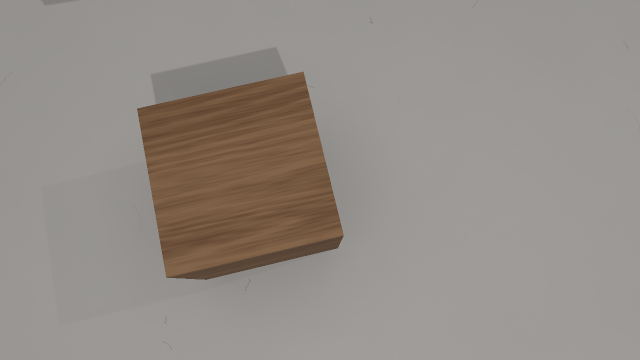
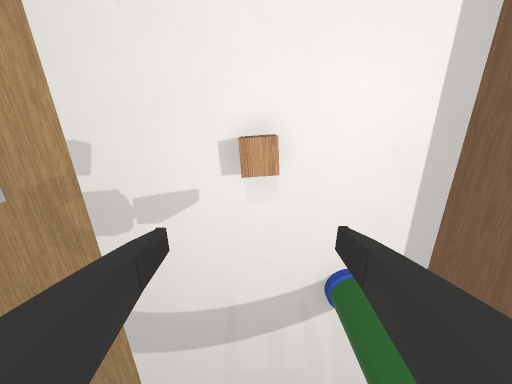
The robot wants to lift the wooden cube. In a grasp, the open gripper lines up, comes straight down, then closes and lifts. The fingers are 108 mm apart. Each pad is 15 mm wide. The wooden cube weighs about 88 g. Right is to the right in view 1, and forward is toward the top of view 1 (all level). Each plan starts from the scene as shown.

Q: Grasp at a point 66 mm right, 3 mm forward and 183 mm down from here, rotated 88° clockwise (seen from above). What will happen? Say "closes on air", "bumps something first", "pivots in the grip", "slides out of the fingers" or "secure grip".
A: bumps something first

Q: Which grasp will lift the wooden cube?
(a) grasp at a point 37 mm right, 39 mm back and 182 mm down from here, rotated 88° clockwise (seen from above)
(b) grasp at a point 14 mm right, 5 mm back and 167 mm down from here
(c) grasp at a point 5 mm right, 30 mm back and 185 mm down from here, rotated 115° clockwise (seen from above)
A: (b)

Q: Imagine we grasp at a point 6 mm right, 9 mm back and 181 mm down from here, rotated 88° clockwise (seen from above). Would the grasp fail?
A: No

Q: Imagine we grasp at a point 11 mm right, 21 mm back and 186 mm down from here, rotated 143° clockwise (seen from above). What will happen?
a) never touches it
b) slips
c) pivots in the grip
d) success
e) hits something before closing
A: b

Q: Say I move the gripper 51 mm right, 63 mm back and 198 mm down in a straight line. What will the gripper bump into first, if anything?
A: The wooden cube

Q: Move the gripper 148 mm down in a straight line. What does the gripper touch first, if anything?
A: Nothing

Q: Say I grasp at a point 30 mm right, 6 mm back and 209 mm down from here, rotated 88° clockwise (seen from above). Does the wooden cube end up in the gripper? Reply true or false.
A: true

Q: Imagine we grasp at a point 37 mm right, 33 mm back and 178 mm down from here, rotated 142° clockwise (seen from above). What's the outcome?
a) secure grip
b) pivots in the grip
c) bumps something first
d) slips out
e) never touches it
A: c

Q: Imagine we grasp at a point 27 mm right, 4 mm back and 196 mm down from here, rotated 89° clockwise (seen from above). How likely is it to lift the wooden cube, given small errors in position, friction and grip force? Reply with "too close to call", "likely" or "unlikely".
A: likely

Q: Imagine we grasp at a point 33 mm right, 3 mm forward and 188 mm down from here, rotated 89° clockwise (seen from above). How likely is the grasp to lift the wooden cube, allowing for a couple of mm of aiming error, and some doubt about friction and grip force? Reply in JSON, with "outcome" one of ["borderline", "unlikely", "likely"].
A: {"outcome": "likely"}
